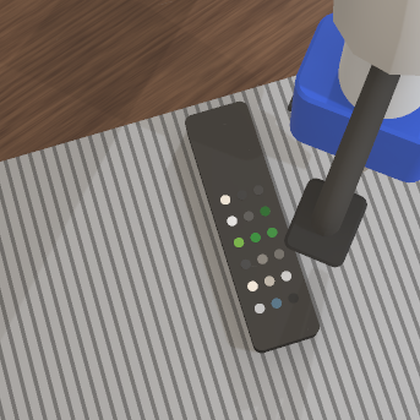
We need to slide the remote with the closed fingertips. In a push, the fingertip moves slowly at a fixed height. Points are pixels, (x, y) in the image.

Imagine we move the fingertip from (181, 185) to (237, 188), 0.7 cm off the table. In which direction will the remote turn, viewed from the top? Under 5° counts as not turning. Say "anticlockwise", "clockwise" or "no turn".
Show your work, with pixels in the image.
In the image, it goes mostly right.
The center of mass is at (250, 225).
The push's line passes above the center of mass.
Pushing right, above the center of mass, turns it clockwise.
Answer: clockwise
